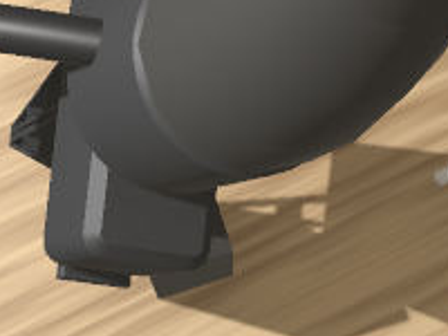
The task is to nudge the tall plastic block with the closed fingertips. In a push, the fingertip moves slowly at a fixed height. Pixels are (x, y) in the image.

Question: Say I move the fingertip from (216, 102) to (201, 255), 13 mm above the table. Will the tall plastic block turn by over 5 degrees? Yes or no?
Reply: Yes
